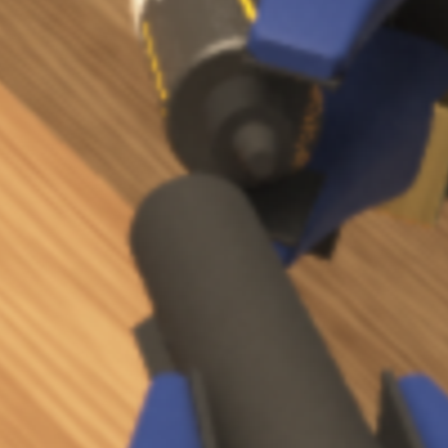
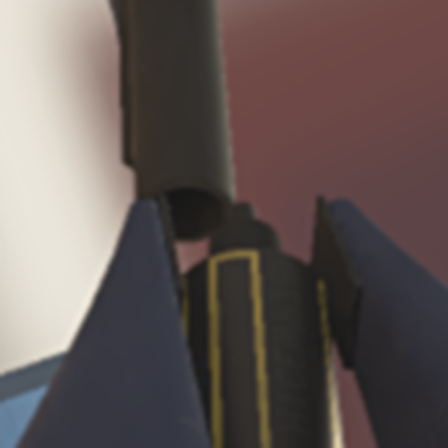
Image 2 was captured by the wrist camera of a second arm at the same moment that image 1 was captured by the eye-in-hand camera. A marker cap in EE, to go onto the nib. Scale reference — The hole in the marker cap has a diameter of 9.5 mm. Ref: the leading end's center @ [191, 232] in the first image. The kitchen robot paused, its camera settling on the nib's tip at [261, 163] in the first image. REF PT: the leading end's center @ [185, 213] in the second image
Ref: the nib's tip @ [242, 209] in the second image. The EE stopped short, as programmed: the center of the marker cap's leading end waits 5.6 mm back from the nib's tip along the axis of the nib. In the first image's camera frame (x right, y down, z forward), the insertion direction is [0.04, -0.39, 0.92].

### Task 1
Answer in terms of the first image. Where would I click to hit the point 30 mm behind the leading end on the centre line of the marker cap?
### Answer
[263, 388]
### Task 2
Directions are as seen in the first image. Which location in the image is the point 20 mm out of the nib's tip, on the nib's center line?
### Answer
[290, 241]
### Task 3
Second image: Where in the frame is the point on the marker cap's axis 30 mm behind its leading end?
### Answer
[175, 40]
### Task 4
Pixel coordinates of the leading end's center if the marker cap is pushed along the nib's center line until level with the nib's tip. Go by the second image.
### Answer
[185, 246]
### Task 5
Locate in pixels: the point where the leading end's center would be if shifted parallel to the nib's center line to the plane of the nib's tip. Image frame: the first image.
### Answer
[186, 210]
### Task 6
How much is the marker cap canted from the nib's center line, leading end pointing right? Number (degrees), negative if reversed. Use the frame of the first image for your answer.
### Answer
-5
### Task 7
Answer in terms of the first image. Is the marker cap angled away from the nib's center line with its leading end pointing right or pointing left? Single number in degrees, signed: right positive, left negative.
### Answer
-5
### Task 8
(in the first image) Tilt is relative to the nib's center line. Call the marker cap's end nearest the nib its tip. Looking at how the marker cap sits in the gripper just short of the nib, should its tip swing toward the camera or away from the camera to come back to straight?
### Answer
Its tip should swing 5° away from the camera.
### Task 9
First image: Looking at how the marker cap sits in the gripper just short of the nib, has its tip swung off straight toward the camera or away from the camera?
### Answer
Its tip has swung 5° toward the camera.
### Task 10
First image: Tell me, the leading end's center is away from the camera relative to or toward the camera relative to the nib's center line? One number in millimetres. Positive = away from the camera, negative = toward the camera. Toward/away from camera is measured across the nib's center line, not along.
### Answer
2
